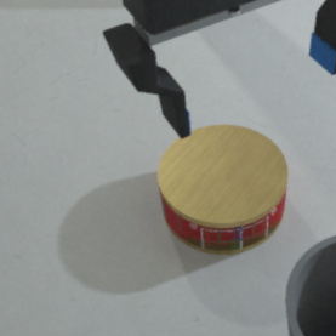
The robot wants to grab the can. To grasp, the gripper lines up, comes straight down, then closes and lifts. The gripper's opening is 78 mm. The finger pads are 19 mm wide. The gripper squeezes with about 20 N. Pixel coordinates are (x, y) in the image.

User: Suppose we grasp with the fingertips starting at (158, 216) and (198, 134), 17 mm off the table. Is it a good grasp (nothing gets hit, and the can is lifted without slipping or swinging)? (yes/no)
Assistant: no
